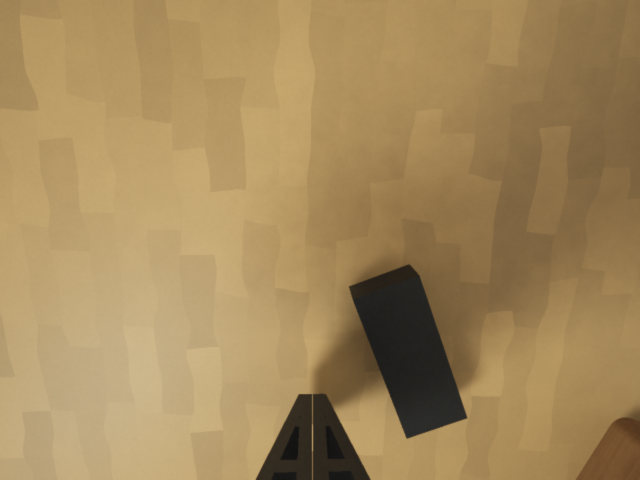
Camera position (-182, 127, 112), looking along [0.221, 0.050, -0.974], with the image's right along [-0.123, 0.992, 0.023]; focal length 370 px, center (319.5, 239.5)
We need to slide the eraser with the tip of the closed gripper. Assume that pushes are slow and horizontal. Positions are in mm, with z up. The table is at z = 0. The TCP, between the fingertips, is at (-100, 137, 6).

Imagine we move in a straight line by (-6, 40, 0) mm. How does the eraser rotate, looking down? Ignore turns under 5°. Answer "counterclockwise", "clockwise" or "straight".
counterclockwise

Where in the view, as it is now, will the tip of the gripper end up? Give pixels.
(433, 409)

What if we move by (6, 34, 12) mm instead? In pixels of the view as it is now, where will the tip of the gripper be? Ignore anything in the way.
(420, 467)
